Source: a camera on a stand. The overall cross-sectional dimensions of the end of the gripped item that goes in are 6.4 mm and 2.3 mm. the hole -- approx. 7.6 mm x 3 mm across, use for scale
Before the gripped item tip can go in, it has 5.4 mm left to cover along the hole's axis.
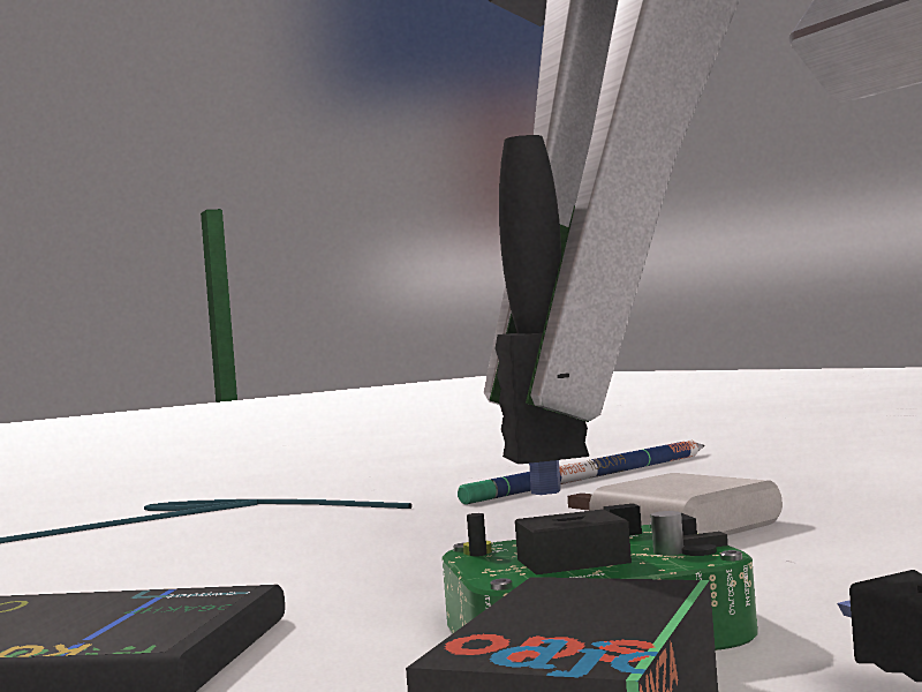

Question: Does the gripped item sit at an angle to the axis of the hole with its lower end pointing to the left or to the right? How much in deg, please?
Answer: 0.5° left
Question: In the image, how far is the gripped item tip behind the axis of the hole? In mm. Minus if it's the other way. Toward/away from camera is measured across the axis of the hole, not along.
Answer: 1.1
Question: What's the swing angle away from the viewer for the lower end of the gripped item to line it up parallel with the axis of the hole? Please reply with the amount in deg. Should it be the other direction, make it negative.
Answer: -2.1
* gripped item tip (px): (547, 493)
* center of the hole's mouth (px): (569, 519)
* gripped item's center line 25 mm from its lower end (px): (539, 371)
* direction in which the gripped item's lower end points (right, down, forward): [0.07, 1.00, 0.05]
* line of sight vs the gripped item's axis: 79.1°
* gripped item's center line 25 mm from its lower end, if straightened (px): (538, 371)
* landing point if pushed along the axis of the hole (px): (549, 519)
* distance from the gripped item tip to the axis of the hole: 4.2 mm
